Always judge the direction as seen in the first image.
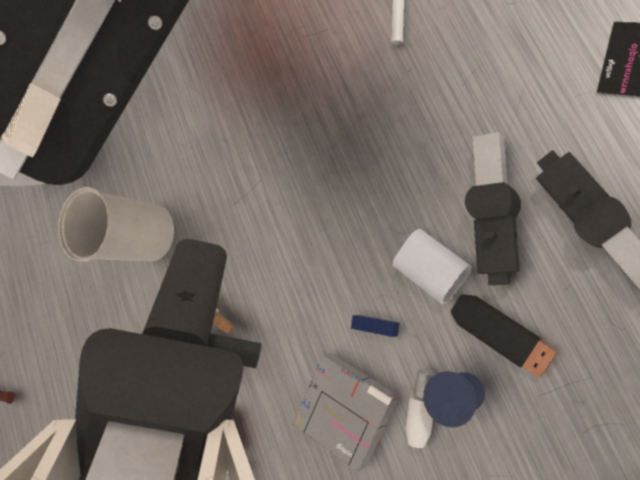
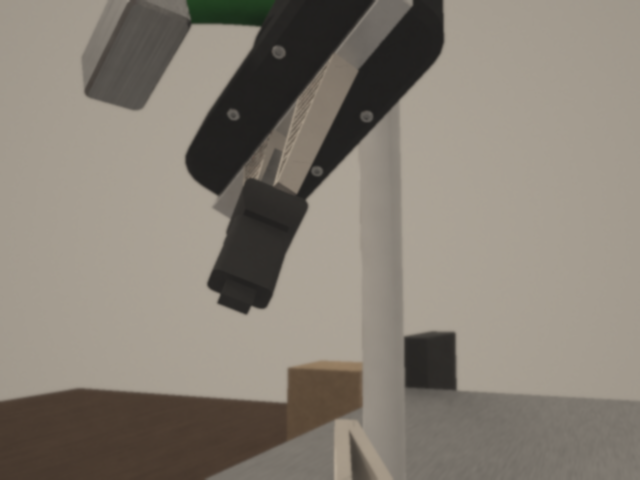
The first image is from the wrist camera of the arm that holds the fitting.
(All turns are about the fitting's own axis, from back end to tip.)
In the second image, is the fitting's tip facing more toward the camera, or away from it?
Toward
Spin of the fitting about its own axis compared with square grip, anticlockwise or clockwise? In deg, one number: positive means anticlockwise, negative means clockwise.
-14.3
